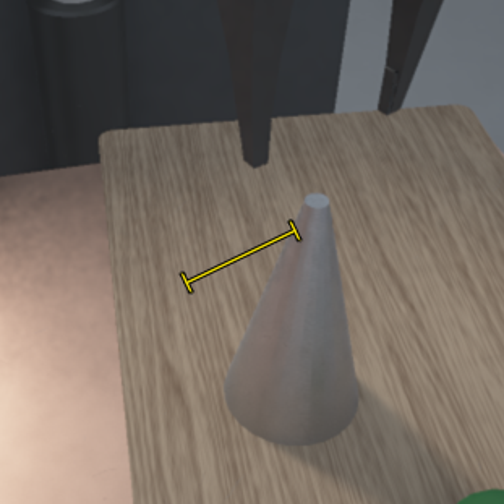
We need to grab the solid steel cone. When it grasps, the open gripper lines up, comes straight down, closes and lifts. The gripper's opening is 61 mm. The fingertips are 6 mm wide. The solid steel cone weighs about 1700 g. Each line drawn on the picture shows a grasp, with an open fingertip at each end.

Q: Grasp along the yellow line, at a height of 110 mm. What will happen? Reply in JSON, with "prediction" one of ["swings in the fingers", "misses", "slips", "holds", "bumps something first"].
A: {"prediction": "bumps something first"}
